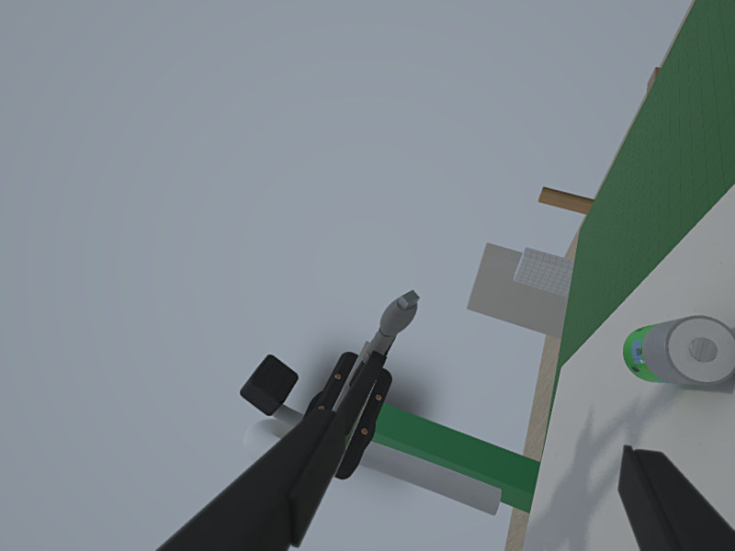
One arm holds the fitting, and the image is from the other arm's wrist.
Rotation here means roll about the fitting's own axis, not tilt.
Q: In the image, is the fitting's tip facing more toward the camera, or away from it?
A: Toward
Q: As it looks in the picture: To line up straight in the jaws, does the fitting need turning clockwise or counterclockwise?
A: Counterclockwise
